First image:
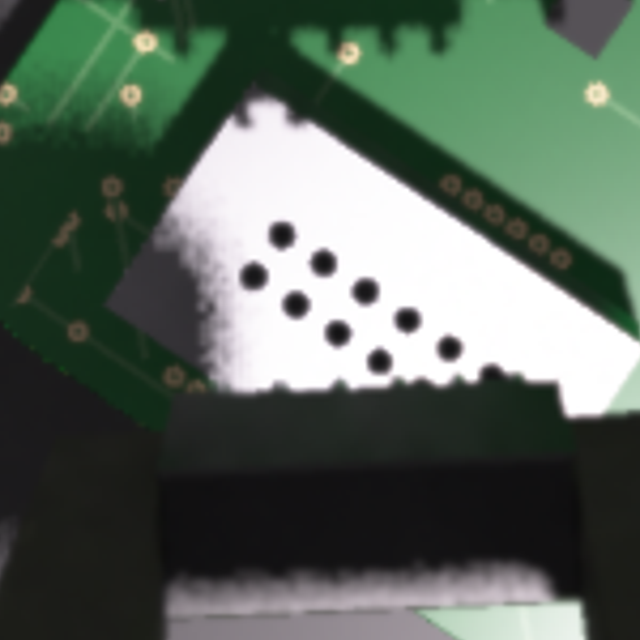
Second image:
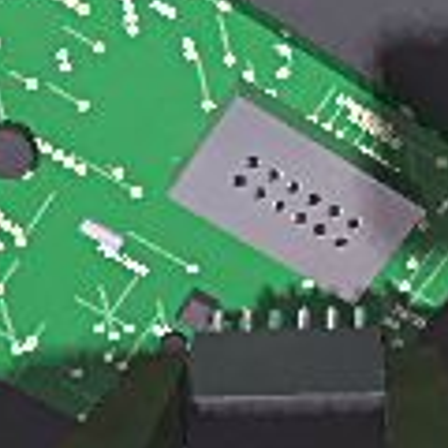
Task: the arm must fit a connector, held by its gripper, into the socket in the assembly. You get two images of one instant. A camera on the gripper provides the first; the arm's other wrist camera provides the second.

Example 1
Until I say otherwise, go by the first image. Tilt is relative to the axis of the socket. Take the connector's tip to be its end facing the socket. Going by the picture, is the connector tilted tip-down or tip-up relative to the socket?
tip-up
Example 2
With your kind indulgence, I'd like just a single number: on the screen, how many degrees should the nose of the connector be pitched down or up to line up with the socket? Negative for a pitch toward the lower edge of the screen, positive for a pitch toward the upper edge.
-2°
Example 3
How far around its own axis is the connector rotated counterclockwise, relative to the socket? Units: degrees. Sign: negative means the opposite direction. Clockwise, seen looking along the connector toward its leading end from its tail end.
36
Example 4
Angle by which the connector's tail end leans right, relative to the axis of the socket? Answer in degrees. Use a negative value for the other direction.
3
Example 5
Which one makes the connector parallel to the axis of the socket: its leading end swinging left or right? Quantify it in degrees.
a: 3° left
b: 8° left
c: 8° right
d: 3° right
d
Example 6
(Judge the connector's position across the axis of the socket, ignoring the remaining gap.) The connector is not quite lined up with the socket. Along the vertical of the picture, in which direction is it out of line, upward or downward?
Upward
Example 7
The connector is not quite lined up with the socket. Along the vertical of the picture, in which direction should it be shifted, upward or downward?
Downward
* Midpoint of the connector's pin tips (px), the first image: [370, 415]
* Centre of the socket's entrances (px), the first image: [372, 327]
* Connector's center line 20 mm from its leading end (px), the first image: [370, 525]
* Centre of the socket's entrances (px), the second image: [297, 203]
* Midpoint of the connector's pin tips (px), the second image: [290, 326]
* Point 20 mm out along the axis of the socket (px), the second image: [300, 271]
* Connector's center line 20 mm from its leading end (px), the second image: [284, 417]
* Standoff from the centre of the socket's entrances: 30 mm
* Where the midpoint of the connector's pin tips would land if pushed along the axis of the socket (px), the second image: [288, 215]
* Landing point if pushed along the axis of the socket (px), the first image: [391, 300]
